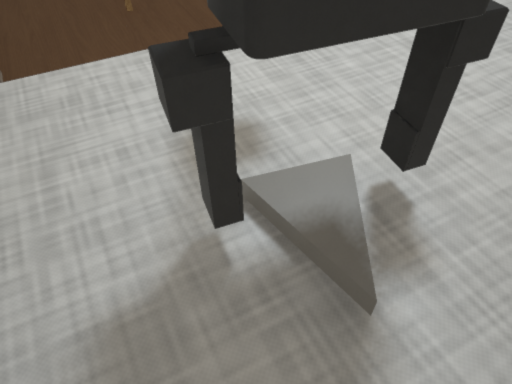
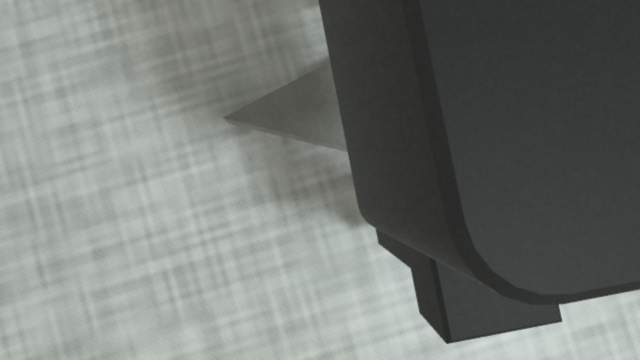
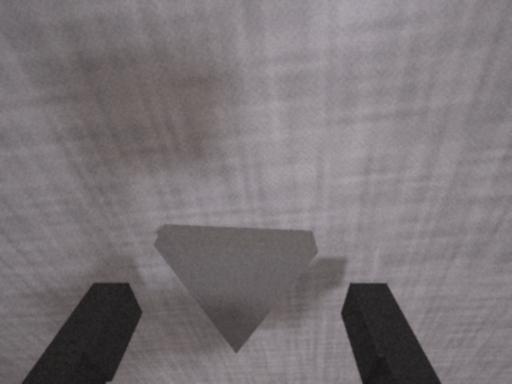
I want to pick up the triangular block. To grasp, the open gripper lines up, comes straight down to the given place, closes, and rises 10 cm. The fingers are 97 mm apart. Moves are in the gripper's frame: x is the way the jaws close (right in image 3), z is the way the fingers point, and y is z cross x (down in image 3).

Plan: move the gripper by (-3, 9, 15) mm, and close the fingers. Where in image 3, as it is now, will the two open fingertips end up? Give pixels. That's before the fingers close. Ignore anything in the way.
(148, 282) and (326, 282)

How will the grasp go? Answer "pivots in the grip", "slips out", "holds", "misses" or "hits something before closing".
holds

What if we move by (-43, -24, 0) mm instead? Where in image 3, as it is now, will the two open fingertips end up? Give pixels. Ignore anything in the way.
(17, 261) and (249, 261)

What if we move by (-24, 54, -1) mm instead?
(121, 355) and (285, 356)

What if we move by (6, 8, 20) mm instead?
(168, 274) and (342, 274)

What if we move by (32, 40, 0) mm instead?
(213, 341) and (389, 342)
